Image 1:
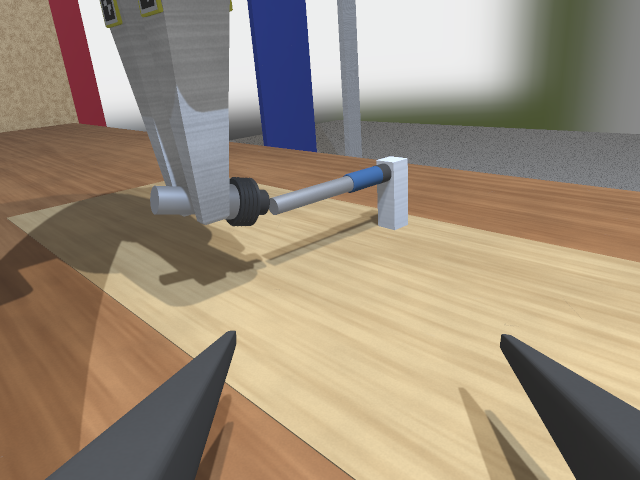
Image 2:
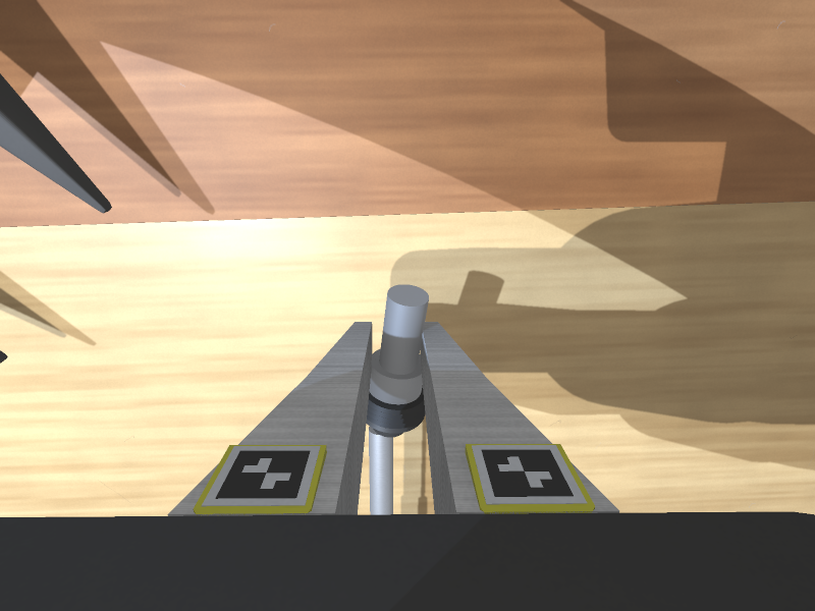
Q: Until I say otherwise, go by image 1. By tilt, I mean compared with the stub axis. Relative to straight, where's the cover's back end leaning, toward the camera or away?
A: It's leaning away from the camera.

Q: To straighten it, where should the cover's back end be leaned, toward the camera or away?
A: It should be leaned toward the camera.

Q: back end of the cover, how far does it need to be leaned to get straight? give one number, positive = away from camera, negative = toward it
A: -1.7°

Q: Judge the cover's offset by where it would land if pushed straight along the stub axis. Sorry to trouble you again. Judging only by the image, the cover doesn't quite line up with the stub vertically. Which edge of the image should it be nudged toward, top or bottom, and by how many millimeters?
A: Bottom, 4 mm

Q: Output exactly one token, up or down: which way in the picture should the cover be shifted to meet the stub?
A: down

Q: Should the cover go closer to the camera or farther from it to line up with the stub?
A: Closer

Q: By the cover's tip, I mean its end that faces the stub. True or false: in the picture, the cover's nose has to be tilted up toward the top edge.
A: True
